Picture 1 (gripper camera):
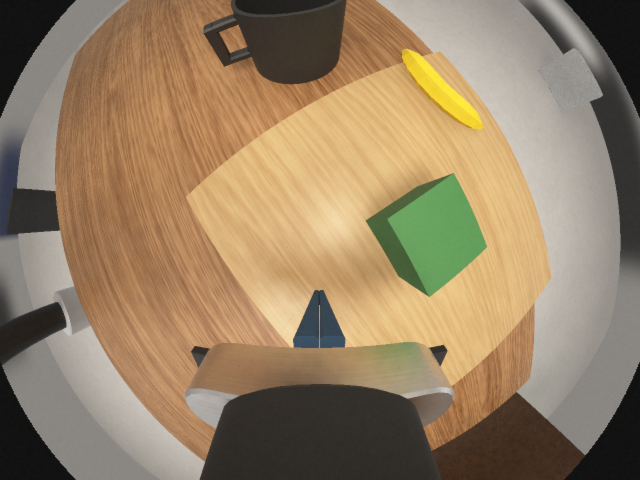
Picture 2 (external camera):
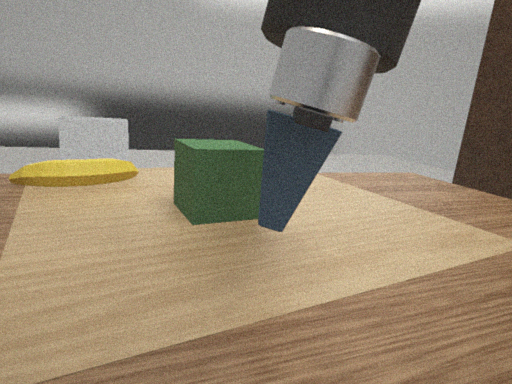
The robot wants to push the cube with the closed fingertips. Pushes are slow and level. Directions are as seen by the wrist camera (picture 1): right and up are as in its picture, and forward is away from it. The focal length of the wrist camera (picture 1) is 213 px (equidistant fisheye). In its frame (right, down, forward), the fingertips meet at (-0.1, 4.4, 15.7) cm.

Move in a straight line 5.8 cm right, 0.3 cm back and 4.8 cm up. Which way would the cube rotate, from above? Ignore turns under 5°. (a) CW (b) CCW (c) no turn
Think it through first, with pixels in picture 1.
The push goes from (319, 298) to (396, 234).
In picture 1, it goes mostly right.
The center of mass is at (424, 232). Projected to the push's height, it's at (418, 232).
The push's line passes above the center of mass.
Pushing right, above the center of mass, turns it clockwise.
Answer: a

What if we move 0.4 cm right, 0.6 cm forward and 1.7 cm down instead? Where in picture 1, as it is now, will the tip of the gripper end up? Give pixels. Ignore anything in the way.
(324, 315)
